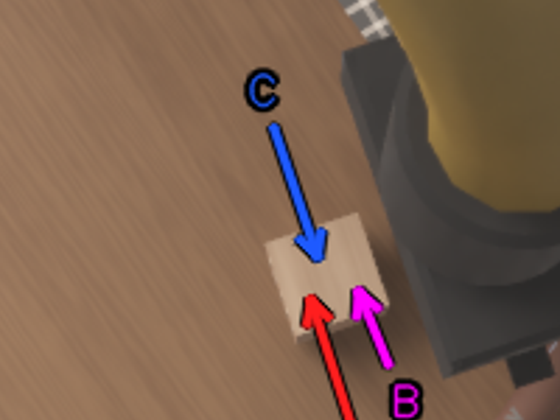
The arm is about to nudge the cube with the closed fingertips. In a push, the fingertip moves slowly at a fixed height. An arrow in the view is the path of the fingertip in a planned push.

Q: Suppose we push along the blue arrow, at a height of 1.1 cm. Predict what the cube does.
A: It slides along with almost no turn.

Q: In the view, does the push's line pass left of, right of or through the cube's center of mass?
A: Through it

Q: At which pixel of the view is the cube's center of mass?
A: [326, 280]

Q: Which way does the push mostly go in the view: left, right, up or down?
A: down

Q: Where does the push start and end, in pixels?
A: From [273, 127] to [317, 256]
